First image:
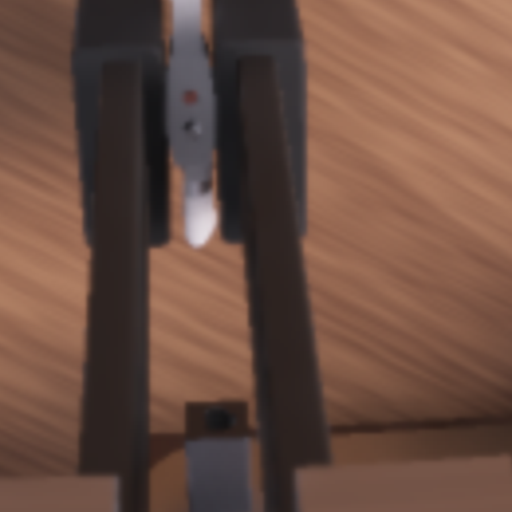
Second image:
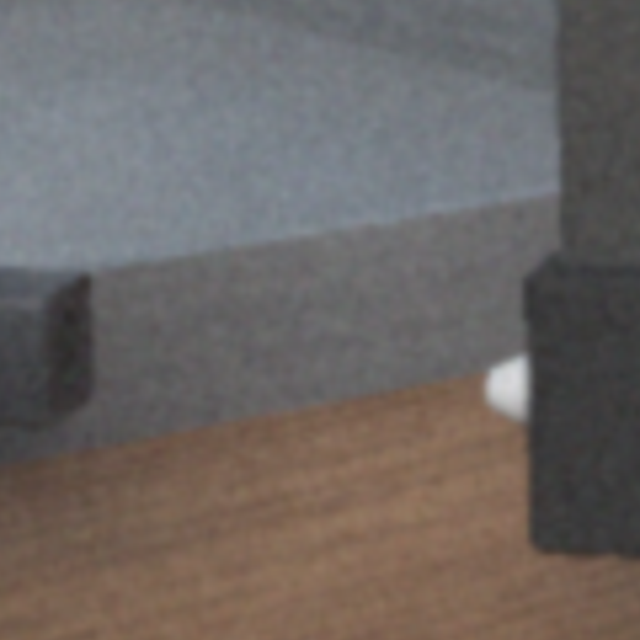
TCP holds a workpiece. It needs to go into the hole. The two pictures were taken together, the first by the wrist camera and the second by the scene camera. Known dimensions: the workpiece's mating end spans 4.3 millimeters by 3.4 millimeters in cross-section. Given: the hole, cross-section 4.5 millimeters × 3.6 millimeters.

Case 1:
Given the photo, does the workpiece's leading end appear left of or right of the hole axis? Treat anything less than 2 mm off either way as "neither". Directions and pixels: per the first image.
neither

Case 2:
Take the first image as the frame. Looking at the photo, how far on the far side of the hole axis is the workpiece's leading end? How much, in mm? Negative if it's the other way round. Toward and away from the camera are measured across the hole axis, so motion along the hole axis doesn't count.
1.7

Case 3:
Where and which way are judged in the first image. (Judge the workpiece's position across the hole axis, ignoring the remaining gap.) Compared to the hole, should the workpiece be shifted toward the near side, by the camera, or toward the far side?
Toward the near side, 1.7 mm.

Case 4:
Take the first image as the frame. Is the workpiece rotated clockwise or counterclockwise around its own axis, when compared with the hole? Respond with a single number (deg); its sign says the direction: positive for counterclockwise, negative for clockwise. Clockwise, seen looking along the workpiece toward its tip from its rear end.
0

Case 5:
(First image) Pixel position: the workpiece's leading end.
(195, 240)

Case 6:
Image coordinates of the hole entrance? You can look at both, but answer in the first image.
(216, 419)

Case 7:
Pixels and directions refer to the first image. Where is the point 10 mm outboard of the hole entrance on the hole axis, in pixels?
(214, 352)

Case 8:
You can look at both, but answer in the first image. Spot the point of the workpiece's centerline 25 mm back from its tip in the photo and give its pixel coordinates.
(187, 42)

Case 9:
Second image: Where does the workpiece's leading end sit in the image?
(492, 388)

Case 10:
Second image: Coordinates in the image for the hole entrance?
(70, 348)

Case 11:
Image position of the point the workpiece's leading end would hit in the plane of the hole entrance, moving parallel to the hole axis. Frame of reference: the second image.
(80, 371)

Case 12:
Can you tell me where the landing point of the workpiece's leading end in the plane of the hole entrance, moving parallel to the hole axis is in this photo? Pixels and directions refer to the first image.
(203, 411)

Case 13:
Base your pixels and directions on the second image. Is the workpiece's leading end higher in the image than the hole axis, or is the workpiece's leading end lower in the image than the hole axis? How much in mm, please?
lower, 1.3 mm

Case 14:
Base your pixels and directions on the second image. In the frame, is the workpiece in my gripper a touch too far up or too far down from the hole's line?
down
